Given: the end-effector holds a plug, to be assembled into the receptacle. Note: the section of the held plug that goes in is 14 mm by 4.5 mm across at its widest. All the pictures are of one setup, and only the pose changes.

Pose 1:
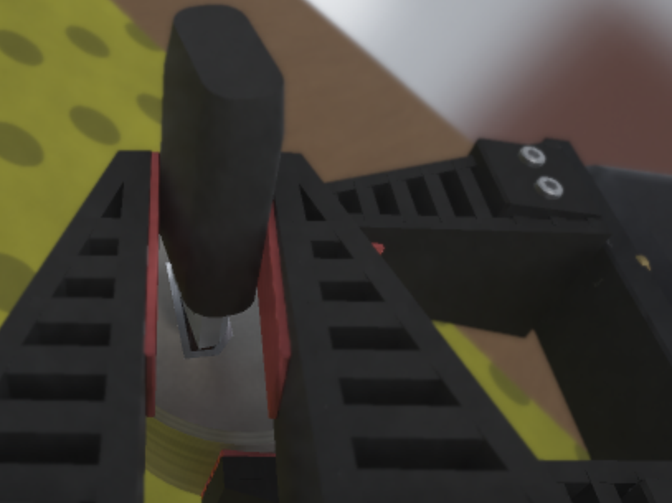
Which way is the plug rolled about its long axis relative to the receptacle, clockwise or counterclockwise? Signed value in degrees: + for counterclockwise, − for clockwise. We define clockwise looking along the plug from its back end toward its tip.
7

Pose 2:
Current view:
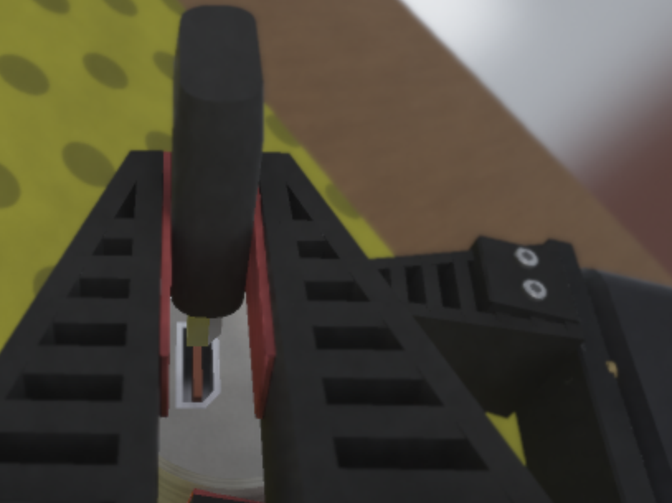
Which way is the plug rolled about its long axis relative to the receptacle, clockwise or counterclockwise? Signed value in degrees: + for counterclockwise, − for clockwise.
0
